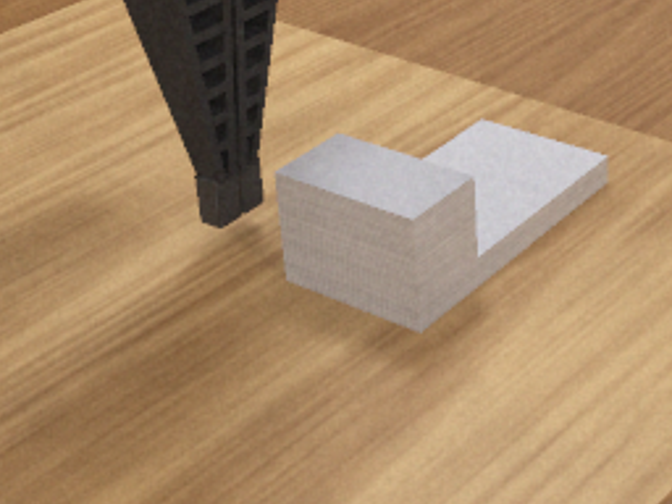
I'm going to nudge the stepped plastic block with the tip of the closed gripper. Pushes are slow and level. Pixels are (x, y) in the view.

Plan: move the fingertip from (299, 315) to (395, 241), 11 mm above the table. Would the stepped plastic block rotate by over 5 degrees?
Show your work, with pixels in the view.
In the view, it goes mostly right.
The center of mass is at (421, 215). Projected to the push's height, it's at (422, 219).
The push's line passes through the center of mass.
Pushing right, through the center of mass, slides it with almost no turn.
Answer: No
